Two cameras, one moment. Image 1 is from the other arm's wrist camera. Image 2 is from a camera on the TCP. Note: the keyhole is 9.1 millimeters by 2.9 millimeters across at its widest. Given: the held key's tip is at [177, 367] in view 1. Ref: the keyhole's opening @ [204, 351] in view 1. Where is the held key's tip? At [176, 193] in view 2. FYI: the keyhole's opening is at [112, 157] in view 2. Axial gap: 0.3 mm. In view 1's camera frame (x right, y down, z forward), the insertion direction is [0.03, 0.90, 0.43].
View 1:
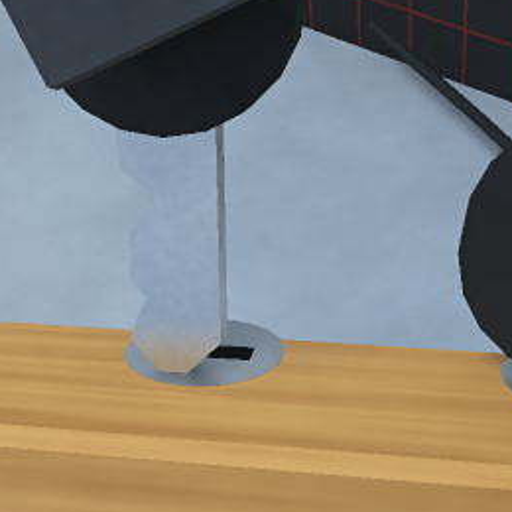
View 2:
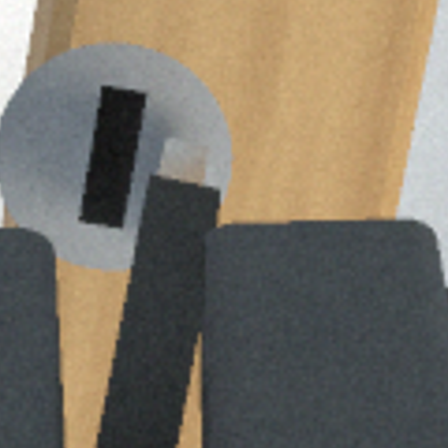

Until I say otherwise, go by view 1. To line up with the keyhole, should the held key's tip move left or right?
right

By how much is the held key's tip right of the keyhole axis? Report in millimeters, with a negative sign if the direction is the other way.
-2.6

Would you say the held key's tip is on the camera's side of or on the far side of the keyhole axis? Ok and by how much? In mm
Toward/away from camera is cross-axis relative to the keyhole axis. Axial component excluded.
camera's side, 3.7 mm

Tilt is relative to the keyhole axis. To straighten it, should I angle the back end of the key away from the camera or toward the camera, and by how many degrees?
Toward the camera, 5 degrees
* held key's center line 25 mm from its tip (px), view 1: [167, 86]
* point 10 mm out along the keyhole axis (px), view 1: [200, 249]
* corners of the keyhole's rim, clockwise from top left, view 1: [161, 341], [255, 348], [249, 360], [153, 354]
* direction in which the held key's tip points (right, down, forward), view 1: [0.02, 0.93, 0.35]
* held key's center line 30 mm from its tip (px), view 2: [143, 389]
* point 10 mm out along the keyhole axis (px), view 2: [113, 213]
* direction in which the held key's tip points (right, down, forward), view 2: [0.14, -0.19, 0.97]
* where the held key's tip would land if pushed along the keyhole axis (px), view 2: [176, 191]
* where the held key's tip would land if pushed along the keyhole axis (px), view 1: [177, 369]

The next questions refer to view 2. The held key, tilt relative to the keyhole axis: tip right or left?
right
